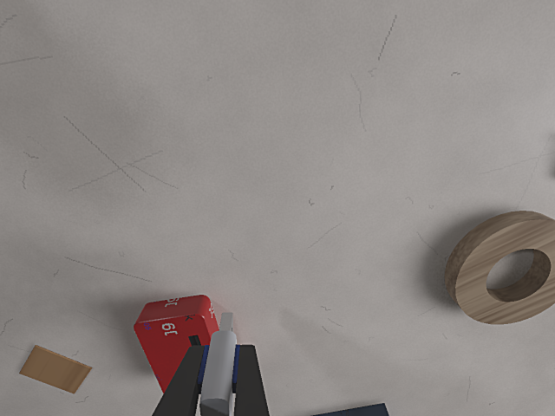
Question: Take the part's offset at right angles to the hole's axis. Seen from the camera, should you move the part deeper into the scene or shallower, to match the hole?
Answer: Deeper

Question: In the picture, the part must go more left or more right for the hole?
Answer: More left

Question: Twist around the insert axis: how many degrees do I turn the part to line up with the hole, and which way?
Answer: 11°, counterclockwise

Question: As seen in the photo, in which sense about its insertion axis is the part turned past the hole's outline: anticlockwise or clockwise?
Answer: clockwise
